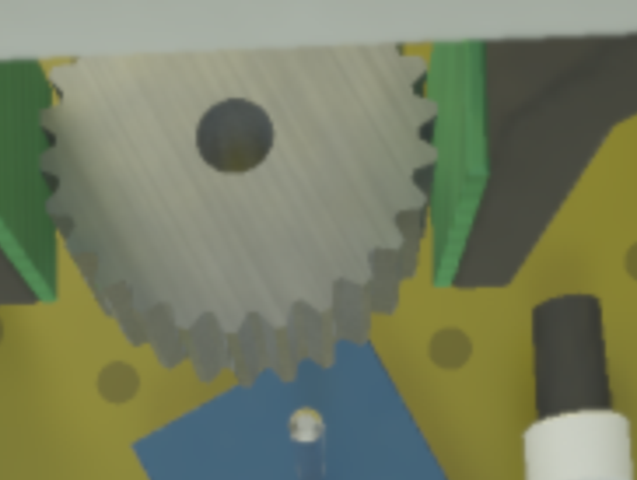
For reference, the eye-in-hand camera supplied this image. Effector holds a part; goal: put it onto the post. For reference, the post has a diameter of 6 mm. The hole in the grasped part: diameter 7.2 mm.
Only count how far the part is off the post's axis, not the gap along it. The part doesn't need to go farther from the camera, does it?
No, it doesn't.
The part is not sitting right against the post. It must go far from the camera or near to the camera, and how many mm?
Near to the camera, by 2 mm.
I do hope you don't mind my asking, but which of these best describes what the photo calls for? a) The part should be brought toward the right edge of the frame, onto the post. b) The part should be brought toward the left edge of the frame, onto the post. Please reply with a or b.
a
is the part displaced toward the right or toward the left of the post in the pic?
toward the left
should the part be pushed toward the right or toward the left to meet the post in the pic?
toward the right
